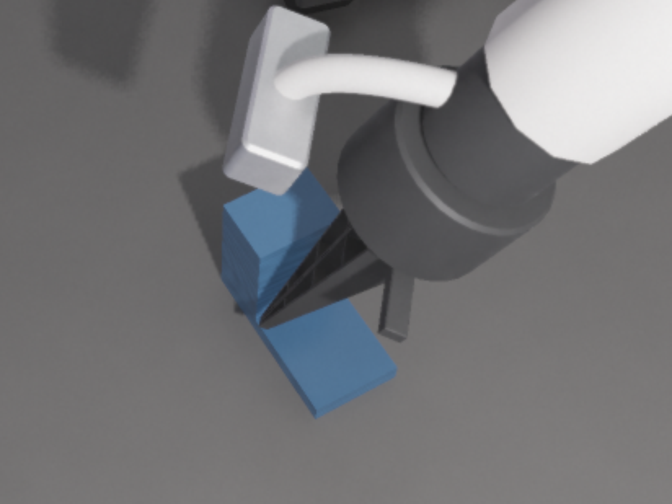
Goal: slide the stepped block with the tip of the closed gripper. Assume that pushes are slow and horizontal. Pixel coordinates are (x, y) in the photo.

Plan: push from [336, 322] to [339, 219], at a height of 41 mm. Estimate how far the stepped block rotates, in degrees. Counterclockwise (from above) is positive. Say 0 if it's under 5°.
18
